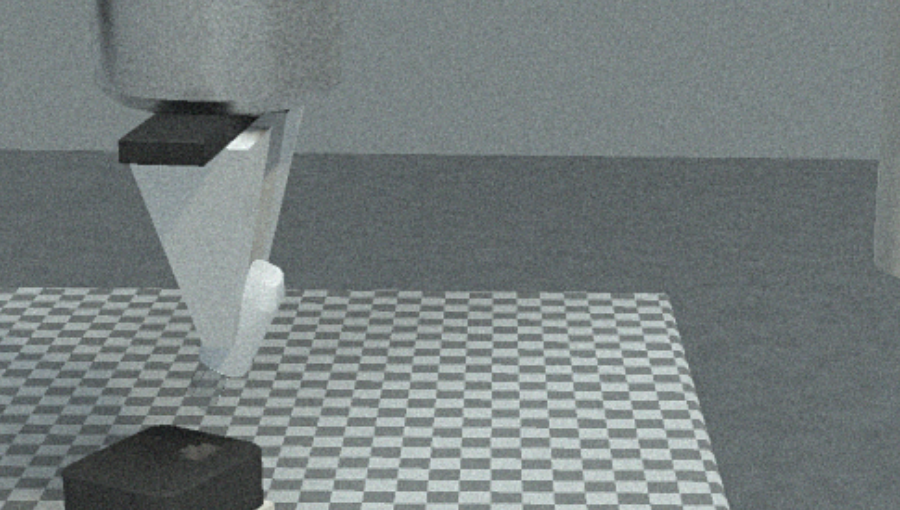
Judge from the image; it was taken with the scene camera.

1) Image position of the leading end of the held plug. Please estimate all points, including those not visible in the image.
(205, 397)

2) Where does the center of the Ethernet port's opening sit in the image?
(200, 451)

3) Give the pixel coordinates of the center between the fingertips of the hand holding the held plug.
(229, 335)

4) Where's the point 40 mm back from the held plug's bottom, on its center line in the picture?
(259, 286)

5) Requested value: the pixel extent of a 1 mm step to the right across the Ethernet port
3.7

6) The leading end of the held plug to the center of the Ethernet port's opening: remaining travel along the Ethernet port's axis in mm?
14.8 mm

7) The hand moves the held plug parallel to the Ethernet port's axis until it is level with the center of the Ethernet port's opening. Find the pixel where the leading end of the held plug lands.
(207, 448)

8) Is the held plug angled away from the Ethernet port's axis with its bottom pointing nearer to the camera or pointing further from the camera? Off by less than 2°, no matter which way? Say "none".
Further

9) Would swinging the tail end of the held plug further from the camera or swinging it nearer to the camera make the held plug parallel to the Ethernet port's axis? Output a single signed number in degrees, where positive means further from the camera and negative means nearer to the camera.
20.9

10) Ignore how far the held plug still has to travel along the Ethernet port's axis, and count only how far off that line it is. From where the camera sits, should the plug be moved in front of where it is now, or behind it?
in front

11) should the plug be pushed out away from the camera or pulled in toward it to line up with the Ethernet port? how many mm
pulled in toward the camera, 2.7 mm

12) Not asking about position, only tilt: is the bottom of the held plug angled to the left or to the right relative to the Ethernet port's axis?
Left

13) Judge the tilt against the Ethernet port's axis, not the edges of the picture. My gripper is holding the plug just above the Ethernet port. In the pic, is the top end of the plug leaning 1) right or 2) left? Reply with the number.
1

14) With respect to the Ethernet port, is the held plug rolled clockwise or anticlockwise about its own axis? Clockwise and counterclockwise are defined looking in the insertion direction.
Anticlockwise

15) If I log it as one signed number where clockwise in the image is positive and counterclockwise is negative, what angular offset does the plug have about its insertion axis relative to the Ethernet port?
-23.3°
